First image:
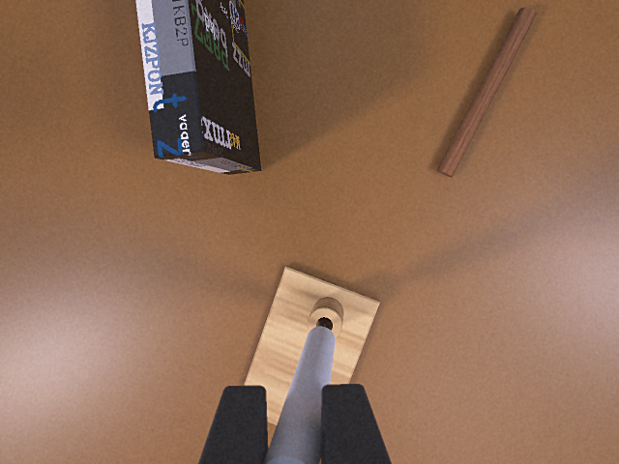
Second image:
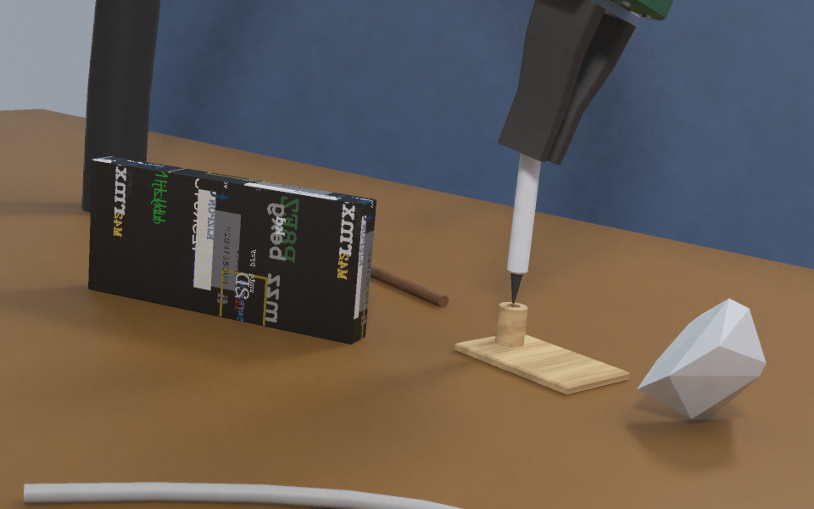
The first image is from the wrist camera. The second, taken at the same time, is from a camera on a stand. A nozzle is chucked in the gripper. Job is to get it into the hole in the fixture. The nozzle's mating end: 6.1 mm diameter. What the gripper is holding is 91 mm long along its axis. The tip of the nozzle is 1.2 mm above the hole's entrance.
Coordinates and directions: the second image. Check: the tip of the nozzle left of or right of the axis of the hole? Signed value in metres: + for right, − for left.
0.000

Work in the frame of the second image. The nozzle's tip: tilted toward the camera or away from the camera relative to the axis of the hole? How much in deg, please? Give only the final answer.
0 degrees
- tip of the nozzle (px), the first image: (324, 325)
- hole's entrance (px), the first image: (324, 325)
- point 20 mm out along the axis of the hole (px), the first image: (319, 342)
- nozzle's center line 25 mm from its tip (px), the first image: (318, 348)
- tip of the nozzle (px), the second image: (513, 303)
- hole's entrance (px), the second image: (513, 305)
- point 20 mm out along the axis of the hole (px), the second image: (517, 266)
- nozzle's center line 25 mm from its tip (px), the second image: (519, 253)
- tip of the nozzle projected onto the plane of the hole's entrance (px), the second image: (513, 305)
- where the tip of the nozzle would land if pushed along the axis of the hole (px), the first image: (324, 324)
